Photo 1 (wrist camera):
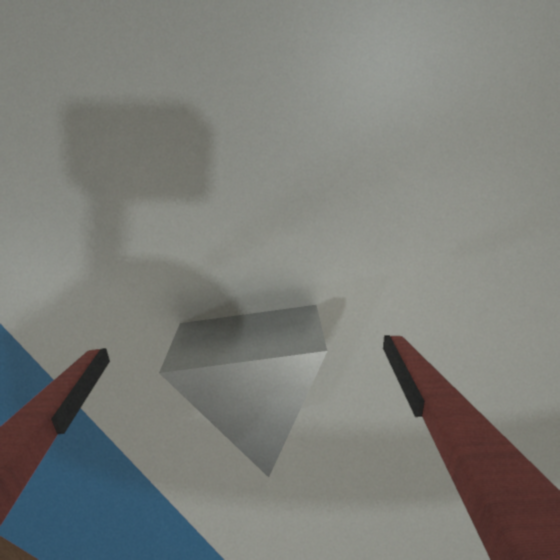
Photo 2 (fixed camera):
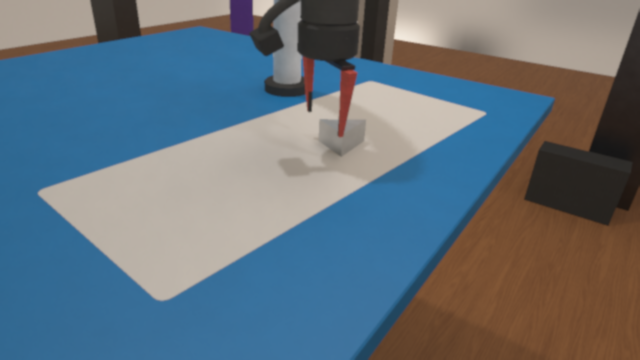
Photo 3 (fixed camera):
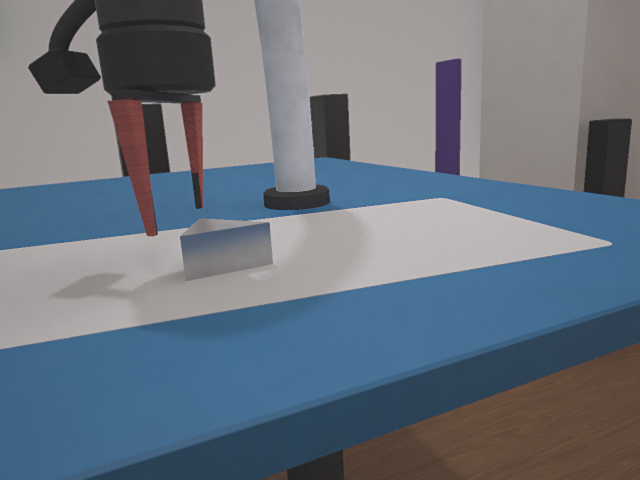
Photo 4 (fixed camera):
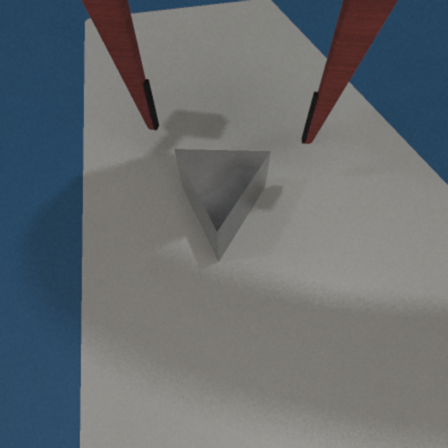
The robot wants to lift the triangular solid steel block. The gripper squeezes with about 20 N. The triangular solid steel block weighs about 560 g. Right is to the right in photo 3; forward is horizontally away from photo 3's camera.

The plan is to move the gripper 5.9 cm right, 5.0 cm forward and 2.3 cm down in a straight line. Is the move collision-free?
No
